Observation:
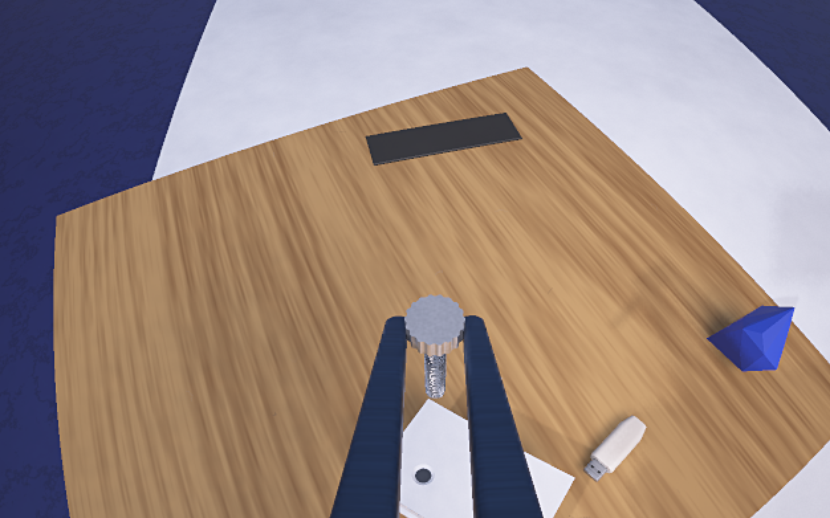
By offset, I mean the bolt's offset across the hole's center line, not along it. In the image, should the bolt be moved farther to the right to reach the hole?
No
